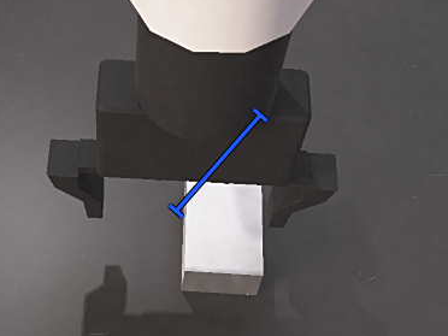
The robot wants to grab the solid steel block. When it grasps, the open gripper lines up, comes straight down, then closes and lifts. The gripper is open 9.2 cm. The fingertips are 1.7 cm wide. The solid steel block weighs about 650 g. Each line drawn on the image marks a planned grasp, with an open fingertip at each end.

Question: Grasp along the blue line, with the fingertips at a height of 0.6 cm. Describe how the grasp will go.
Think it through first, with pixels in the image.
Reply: Open fingertips: (176, 211) and (260, 115)
Way in: a finger hits the solid steel block at (189, 201).
Answer: A finger hits the solid steel block on the way in.
